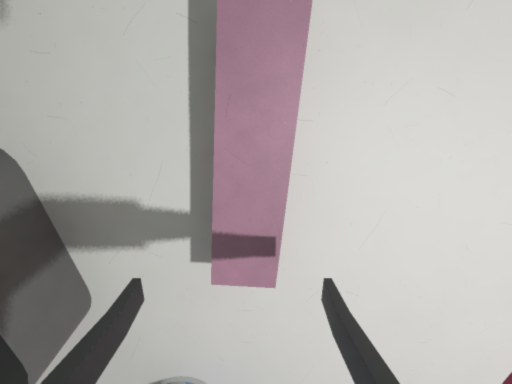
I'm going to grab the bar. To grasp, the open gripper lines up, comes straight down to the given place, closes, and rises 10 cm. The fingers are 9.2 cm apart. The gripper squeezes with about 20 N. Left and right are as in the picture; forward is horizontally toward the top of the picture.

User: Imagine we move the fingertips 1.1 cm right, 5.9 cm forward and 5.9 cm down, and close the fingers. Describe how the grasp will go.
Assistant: It's held firmly, and lifts cleanly.

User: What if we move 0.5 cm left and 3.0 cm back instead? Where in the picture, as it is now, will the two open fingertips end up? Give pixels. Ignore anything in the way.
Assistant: (142, 334) and (308, 333)

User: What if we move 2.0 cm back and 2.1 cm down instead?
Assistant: (160, 291) and (311, 291)
